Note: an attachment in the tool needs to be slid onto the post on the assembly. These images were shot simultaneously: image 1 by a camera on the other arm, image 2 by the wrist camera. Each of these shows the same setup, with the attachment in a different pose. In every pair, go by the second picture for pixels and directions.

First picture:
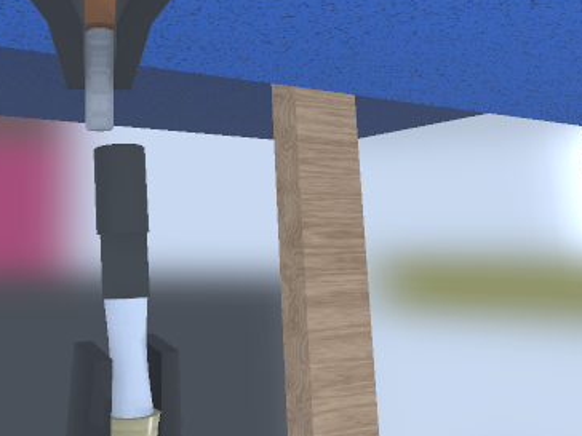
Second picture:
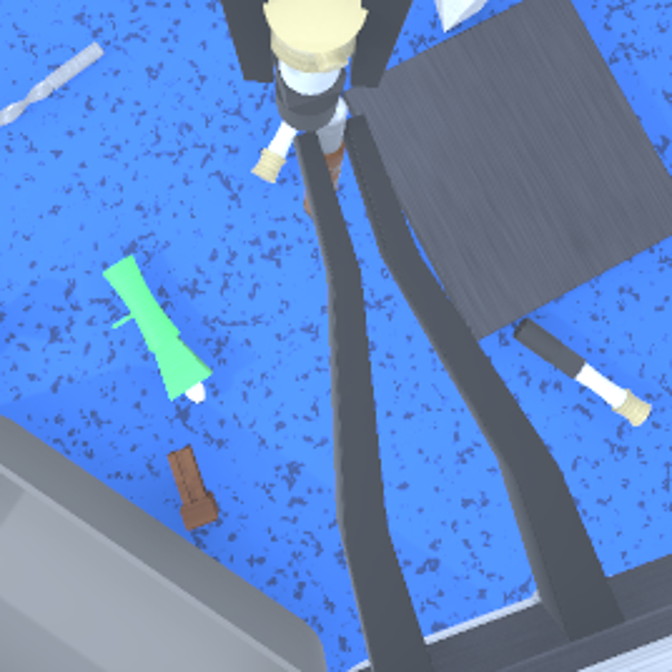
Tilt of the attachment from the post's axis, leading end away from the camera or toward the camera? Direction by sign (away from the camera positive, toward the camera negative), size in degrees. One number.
7.8
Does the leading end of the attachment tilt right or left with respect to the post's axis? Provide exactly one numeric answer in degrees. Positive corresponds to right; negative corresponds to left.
-0.8
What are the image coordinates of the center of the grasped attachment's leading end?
(306, 102)
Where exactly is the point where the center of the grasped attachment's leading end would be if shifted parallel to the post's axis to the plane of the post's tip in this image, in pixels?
(306, 108)

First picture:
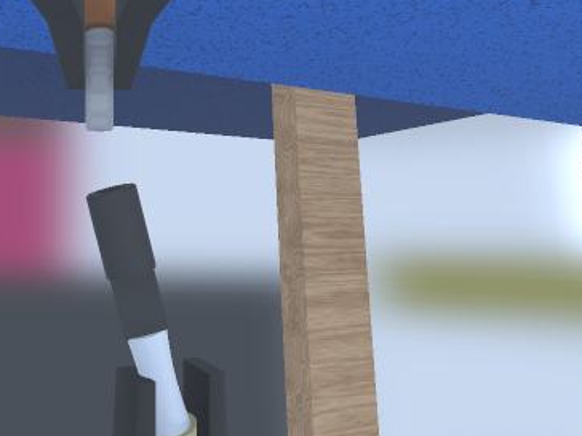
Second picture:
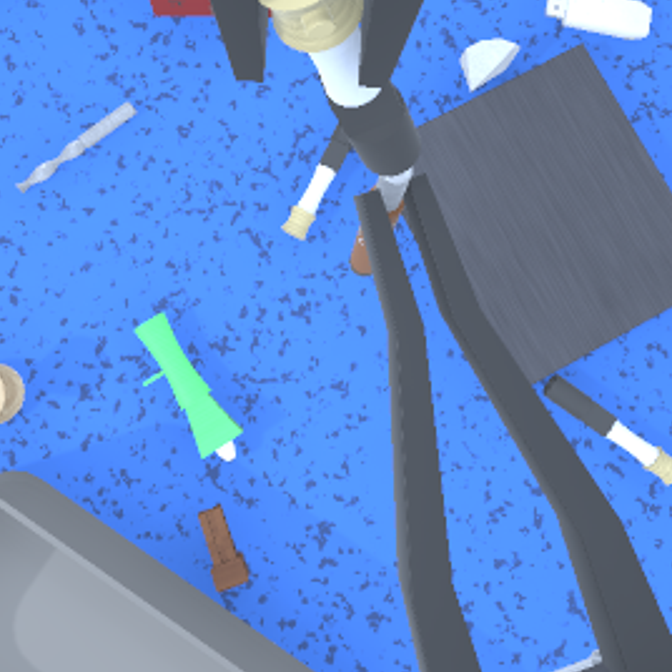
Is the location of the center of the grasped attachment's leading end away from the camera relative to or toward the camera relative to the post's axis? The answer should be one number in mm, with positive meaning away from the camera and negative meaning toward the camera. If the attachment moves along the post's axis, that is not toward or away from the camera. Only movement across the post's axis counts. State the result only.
-0.9
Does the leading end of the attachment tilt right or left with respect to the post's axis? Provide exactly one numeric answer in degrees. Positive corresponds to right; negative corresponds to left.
15.0
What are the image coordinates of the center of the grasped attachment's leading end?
(390, 147)
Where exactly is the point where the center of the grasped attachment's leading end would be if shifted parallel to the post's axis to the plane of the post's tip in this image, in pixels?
(383, 168)

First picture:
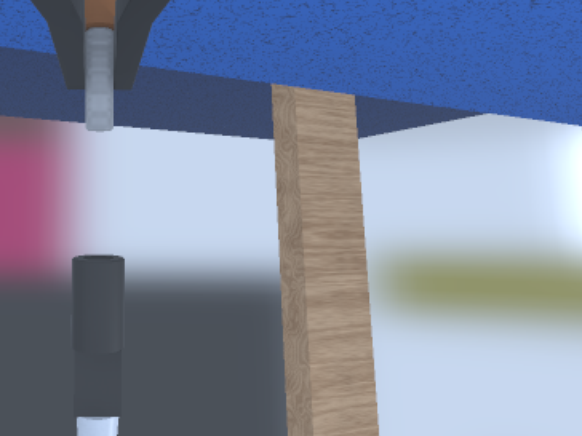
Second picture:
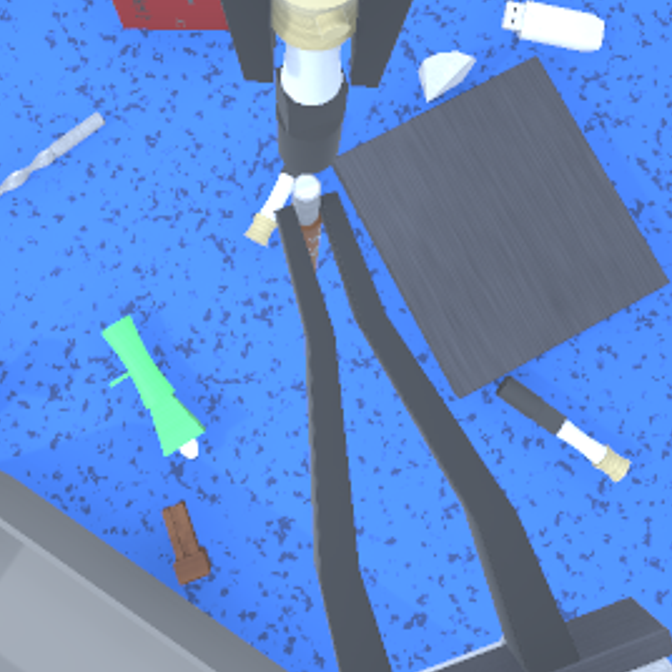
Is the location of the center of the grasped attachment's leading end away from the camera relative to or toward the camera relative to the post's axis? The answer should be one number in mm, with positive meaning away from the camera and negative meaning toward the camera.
0.0
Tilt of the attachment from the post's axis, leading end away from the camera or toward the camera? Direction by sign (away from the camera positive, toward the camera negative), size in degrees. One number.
0.0
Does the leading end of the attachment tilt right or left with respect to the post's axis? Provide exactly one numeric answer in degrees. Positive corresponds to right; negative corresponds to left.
0.0
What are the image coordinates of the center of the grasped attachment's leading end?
(308, 145)
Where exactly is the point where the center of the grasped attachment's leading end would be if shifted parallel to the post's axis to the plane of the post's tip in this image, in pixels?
(306, 186)
